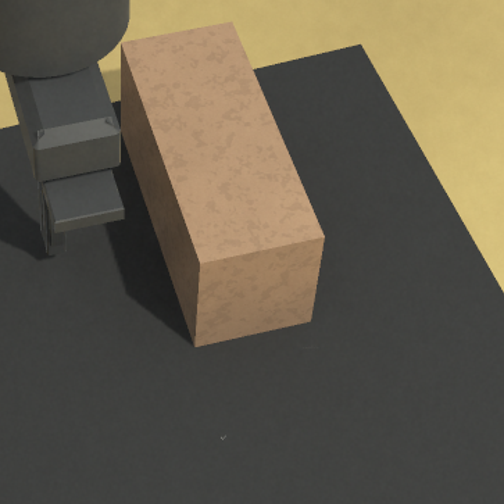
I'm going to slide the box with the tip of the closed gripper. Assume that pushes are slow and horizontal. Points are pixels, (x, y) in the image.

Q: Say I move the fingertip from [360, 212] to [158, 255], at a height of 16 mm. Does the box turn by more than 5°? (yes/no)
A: yes
